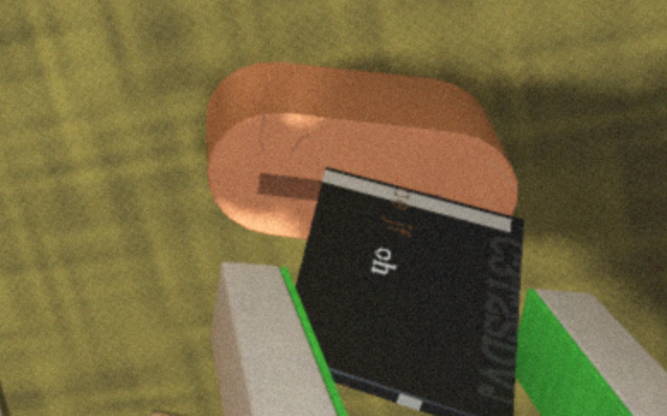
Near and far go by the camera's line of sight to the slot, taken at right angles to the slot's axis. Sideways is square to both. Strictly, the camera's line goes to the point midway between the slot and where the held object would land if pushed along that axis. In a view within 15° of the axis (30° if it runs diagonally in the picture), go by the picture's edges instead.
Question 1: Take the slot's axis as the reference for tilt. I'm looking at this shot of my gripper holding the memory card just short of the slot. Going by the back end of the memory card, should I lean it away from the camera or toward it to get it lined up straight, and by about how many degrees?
Toward the camera, 7°
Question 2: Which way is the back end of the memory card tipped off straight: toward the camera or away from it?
The back end is tipped away from the camera.
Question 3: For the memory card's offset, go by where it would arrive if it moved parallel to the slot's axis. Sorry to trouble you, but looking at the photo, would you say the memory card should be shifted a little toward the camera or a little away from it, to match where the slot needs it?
away
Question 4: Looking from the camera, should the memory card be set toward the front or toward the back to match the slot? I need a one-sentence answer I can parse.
It should be set toward the back.
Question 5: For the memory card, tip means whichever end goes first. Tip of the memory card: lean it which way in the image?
Left
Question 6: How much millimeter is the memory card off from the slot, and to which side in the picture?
9.3 mm to the right
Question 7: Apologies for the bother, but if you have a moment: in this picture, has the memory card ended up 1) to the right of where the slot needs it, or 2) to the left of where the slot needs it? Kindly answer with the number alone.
1
